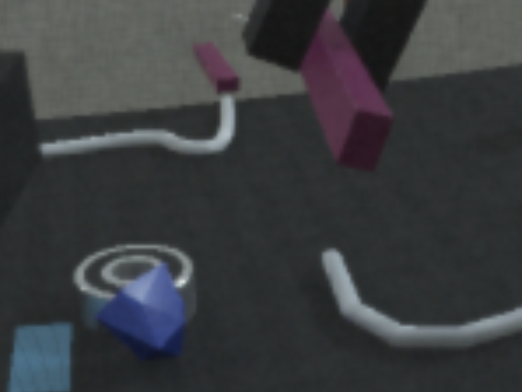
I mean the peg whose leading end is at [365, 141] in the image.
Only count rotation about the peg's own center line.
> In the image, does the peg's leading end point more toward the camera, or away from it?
toward
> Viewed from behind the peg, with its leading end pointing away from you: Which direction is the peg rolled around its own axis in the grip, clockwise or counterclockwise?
clockwise
